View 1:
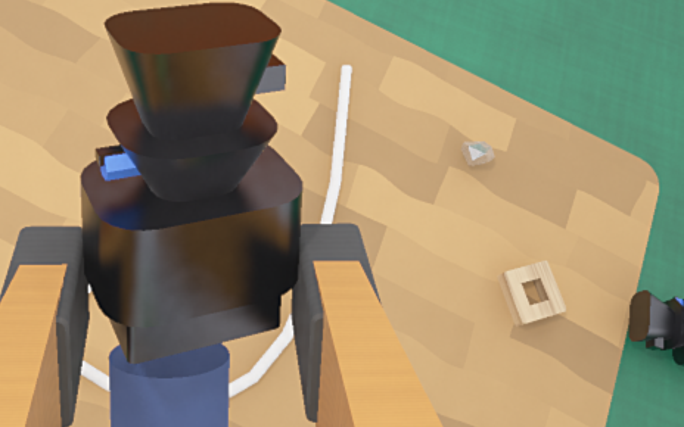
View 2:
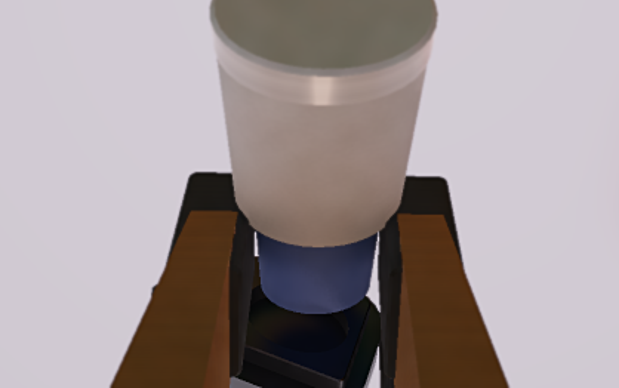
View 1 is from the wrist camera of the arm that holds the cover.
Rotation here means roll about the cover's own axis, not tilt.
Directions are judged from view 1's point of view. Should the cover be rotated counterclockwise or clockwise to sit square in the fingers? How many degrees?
19° clockwise
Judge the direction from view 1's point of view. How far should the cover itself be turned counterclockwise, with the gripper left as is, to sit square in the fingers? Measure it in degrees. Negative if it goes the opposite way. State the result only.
-19
